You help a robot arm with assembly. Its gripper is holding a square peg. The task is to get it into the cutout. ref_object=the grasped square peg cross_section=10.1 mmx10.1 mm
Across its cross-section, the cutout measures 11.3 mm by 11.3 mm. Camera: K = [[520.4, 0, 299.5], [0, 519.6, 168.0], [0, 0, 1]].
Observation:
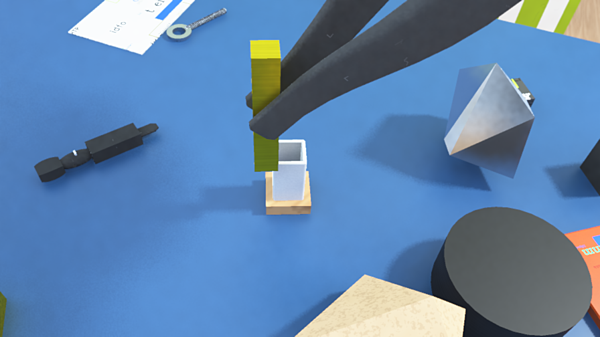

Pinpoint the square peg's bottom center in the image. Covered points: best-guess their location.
[265, 162]
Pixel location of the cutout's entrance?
[289, 151]
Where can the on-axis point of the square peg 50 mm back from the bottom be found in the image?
[265, 72]
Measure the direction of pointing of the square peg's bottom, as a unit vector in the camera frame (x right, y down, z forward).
[-0.05, 0.64, 0.77]
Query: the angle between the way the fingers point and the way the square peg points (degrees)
43 degrees
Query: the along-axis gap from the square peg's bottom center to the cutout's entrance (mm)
0.4 mm
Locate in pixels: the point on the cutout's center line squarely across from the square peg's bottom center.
[289, 150]
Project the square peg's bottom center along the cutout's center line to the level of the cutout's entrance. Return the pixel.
[265, 163]
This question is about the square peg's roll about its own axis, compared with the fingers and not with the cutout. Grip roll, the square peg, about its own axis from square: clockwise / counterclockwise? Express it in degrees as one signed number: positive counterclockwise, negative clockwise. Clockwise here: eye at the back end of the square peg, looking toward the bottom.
-4
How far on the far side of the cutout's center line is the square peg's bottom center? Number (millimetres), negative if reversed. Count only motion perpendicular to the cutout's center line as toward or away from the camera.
-7.3
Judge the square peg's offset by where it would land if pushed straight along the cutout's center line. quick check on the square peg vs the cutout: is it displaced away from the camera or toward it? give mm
toward the camera, 7.3 mm
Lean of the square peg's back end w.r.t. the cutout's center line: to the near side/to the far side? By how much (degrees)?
0 degrees
